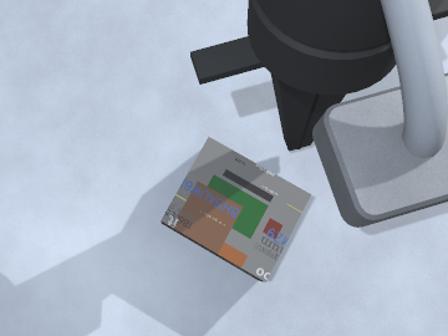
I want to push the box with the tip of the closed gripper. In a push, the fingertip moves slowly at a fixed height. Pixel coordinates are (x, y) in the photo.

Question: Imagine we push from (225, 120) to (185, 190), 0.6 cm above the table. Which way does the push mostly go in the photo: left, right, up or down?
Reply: down

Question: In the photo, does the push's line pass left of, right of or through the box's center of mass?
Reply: Left of it

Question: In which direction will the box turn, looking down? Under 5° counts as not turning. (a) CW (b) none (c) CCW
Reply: c
